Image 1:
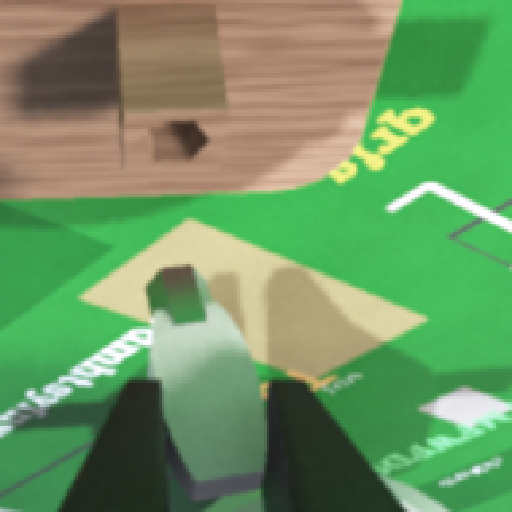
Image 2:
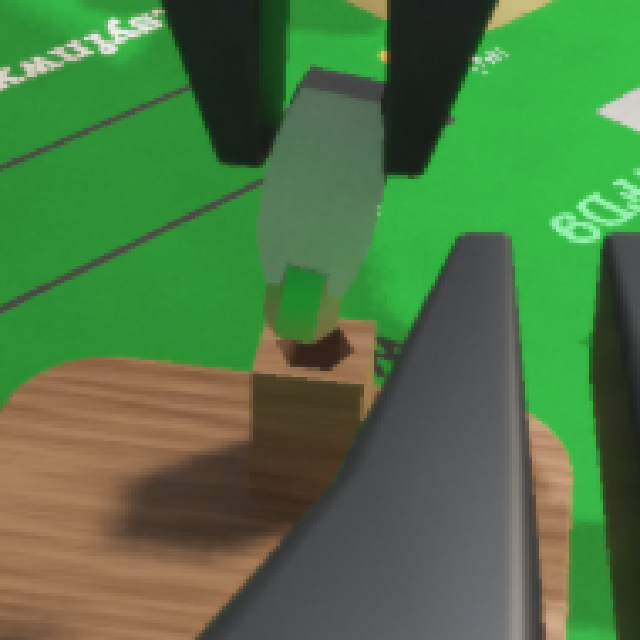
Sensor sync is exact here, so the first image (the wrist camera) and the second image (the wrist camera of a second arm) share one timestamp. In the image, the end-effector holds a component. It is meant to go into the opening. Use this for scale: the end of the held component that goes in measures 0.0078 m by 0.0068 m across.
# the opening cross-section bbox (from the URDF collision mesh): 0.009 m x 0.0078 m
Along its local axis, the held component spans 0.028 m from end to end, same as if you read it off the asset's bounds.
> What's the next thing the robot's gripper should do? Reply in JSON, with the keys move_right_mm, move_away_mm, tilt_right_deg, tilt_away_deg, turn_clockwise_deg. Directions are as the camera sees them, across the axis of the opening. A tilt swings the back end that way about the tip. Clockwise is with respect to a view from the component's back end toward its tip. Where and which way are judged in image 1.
{"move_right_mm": 1.4, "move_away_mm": -12.2, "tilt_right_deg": -8, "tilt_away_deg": 3, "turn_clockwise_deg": 0}
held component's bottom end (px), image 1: (174,281)
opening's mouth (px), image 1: (173,141)
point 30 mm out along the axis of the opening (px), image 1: (194,362)
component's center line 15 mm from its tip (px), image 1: (201,385)
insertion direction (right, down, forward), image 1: [-0.04, -0.82, 0.57]
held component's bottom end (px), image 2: (298,323)
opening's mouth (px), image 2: (314,346)
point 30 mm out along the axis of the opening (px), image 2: (322,114)
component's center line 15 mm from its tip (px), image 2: (322,197)
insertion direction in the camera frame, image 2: [-0.04, 0.90, 0.43]
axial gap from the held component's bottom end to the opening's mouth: 12.3 mm
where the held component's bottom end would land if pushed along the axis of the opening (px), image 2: (295,418)
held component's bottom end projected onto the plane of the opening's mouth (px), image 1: (167,199)
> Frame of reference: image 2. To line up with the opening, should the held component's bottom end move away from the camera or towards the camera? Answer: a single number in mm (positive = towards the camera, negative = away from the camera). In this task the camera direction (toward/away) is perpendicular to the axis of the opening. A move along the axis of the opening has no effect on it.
-12.2
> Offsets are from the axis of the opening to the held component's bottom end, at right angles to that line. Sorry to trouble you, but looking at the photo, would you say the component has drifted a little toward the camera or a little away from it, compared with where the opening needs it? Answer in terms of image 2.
toward
